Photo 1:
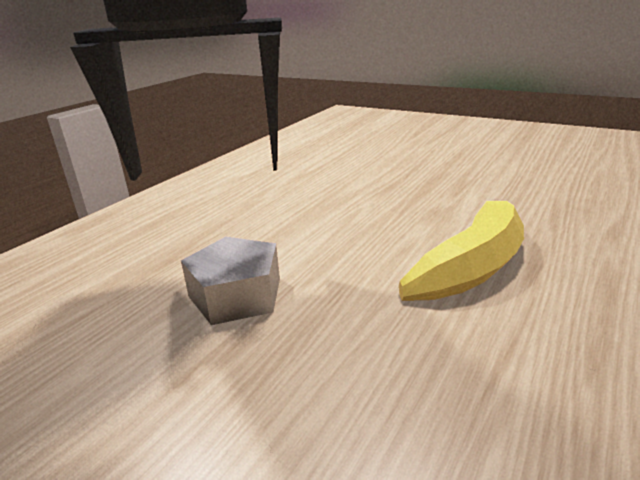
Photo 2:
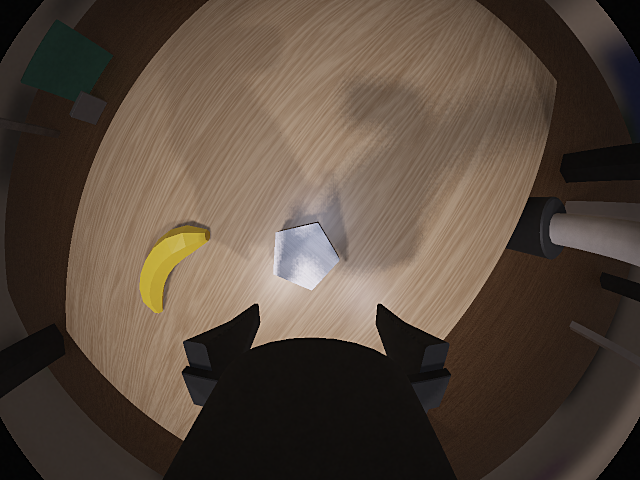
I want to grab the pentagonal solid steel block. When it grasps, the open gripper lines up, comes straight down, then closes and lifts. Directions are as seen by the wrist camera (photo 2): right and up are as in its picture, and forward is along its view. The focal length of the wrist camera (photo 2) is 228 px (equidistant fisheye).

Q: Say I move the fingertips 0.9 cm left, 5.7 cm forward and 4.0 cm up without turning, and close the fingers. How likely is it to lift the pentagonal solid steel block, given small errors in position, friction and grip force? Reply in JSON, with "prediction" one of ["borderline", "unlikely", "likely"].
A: {"prediction": "likely"}

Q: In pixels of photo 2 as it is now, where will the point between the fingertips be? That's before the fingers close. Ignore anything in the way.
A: (308, 253)
